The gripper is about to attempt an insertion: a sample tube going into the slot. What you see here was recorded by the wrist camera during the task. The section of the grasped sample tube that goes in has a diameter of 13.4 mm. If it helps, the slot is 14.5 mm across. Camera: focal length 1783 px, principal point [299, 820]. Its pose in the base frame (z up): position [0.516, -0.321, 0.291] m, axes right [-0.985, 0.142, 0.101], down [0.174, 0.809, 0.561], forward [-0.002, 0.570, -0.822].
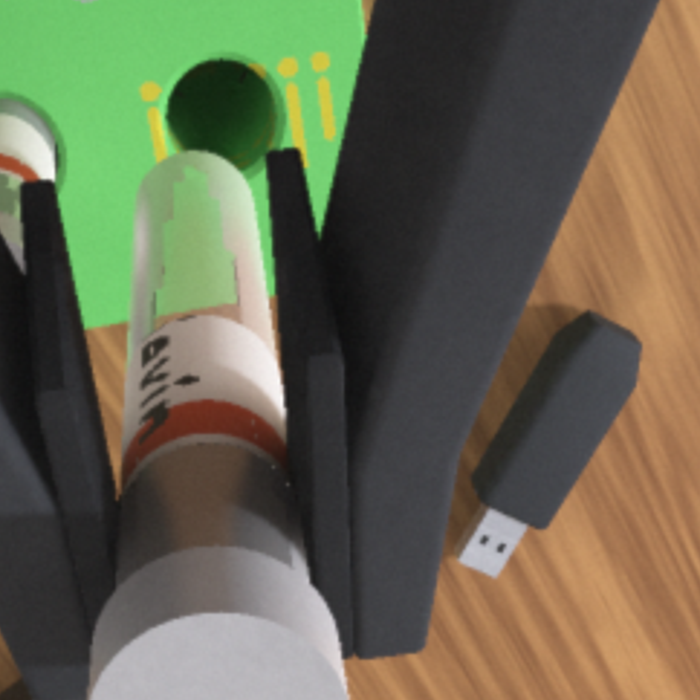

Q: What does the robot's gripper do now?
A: Swing the sample tube's tail end 2° to the right, pivoting on its tip. Move the sample tube 5.6 mm to the right and 0.8 mm toward the top of the picture. Then push it straight in.
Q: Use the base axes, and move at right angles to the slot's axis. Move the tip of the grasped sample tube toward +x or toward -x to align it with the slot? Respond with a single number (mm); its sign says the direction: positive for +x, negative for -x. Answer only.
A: -5.6
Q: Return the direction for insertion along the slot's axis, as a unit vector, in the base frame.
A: [0.00, 0.00, -1.00]
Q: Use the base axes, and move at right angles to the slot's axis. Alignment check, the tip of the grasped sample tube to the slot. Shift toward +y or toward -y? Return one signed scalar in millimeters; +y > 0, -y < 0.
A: 0.0
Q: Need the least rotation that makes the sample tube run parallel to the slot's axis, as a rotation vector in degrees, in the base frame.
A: [0, -2, 0]
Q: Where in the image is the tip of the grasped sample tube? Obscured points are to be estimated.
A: [194, 210]
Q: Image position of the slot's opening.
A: [221, 120]
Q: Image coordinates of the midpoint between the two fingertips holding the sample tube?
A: [216, 574]
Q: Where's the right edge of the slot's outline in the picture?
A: [277, 118]
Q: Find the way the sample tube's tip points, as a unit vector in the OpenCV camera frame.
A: [-0.06, -0.57, 0.82]
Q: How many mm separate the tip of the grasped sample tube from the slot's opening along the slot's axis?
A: Unclear from nearly end-on: about 24 to 50 mm. A look from the side would help.
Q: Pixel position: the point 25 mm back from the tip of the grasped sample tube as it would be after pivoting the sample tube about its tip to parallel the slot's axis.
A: [207, 280]
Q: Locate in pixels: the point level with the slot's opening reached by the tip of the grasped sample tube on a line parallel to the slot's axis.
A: [178, 127]
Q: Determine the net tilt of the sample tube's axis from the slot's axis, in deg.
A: 2
